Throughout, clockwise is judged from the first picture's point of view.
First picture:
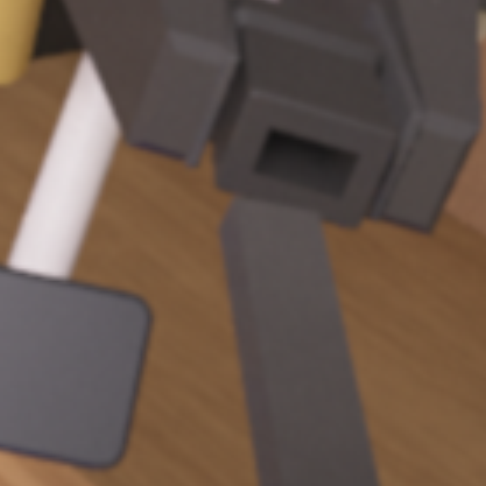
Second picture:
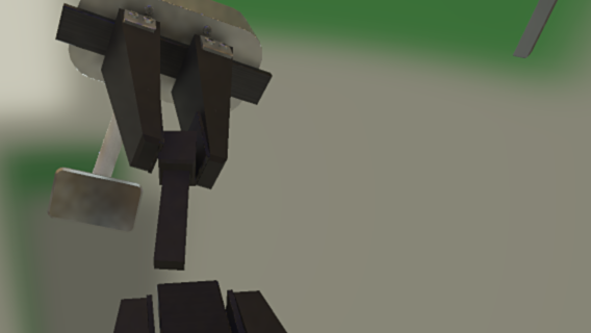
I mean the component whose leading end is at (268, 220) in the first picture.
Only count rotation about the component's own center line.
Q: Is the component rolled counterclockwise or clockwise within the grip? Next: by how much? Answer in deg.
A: 22° clockwise
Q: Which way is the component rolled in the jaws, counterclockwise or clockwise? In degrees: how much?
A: 22° clockwise
